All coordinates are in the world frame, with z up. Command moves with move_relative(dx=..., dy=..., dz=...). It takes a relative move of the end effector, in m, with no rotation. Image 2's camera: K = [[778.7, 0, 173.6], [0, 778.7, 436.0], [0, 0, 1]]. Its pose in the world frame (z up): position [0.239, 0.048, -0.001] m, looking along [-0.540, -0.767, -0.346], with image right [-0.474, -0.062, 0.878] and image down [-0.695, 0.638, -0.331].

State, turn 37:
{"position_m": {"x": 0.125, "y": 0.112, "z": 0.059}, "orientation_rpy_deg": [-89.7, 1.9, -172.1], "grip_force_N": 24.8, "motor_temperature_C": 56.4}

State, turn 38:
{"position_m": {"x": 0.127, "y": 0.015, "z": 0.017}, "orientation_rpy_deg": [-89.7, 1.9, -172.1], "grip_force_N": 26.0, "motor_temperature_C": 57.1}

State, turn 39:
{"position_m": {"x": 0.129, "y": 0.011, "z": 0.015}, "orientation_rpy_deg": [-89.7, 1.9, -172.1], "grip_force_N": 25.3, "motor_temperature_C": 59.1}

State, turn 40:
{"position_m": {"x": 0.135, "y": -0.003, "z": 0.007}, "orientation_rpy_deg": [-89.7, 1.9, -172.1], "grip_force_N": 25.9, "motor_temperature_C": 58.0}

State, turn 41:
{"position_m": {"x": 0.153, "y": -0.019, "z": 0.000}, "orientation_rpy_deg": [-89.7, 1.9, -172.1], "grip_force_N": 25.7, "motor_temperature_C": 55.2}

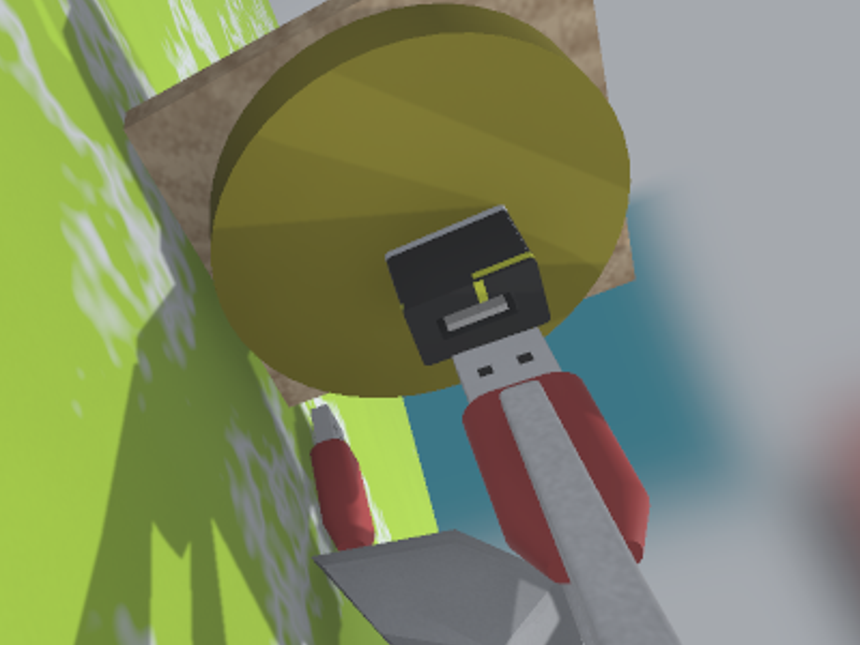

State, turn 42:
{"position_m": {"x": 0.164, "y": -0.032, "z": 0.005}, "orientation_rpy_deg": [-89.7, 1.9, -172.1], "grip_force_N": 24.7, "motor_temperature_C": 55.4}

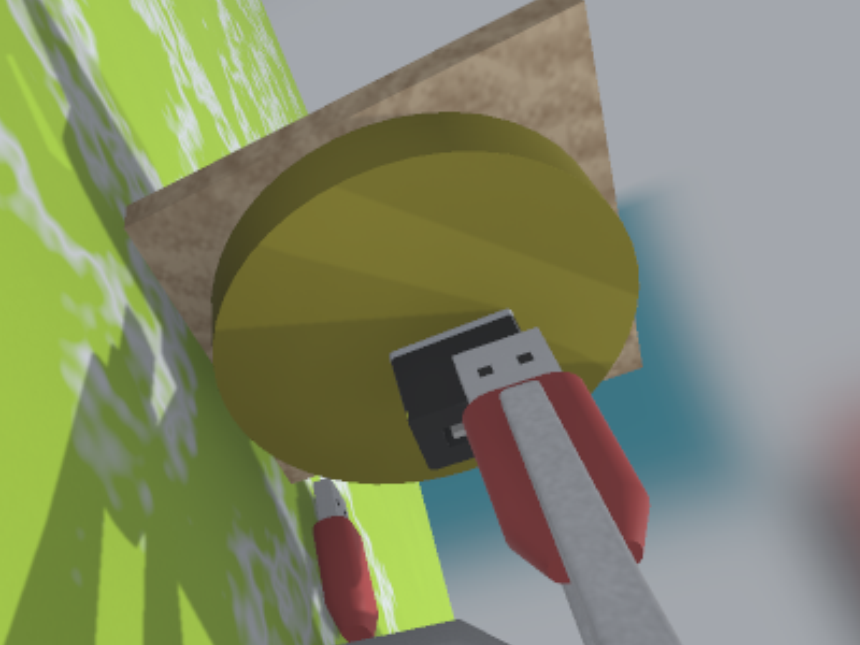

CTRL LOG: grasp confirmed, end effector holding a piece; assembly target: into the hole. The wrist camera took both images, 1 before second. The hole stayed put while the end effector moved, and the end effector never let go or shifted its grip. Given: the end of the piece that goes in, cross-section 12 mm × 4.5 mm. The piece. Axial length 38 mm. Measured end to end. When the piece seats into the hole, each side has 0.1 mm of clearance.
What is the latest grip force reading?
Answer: 24.7 N

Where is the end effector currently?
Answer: {"x": 0.164, "y": -0.032, "z": 0.005}

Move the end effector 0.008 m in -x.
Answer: move_relative(dx=-0.008, dy=0.000, dz=0.000)

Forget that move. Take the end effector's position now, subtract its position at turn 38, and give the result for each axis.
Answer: {"x": 0.037, "y": -0.047, "z": -0.012}
